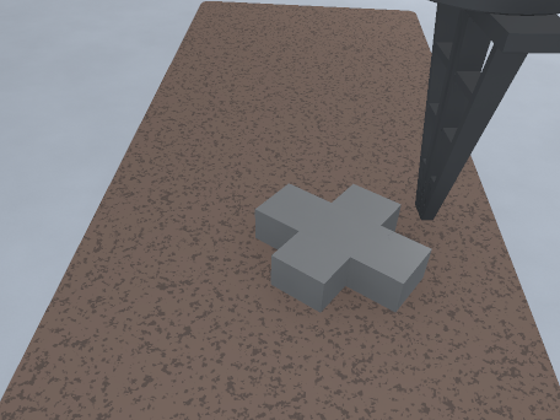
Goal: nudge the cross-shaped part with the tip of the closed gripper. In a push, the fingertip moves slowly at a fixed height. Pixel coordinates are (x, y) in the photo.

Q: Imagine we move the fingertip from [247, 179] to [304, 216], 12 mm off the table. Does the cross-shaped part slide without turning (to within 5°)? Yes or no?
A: Yes
